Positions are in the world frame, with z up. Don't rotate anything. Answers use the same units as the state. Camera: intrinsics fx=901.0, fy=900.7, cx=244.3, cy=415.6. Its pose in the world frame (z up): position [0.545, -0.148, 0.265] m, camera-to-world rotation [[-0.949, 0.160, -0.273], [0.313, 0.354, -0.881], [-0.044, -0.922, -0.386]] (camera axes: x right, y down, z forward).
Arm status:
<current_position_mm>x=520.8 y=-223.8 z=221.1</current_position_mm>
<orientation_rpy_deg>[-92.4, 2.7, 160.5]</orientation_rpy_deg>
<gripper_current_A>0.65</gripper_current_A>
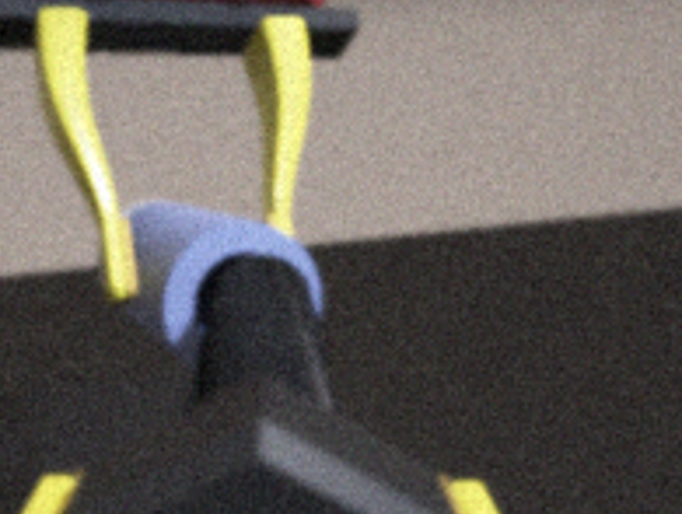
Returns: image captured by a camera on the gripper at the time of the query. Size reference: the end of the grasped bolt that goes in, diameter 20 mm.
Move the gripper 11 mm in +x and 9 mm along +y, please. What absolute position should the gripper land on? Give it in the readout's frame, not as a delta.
x=531.8 y=-214.8 z=221.1
